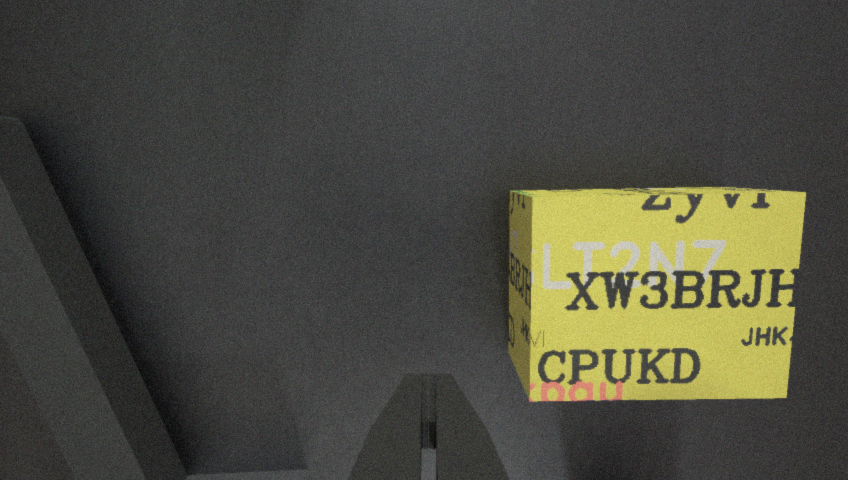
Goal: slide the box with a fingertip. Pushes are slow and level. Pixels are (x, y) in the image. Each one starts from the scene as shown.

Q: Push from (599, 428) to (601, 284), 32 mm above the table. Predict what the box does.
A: It slides, and turns clockwise by about 20° (seen from above).

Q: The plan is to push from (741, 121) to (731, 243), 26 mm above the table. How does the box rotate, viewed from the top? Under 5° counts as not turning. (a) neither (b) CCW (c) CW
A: c

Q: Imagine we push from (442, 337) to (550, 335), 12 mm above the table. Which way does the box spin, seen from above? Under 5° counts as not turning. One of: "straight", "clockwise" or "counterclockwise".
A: counterclockwise

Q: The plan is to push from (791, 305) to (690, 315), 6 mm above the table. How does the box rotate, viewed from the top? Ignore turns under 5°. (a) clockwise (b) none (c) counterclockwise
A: a

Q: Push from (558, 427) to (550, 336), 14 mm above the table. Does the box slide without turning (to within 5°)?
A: No.

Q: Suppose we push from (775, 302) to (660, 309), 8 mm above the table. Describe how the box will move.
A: It slides, and turns clockwise by about 20° (seen from above).
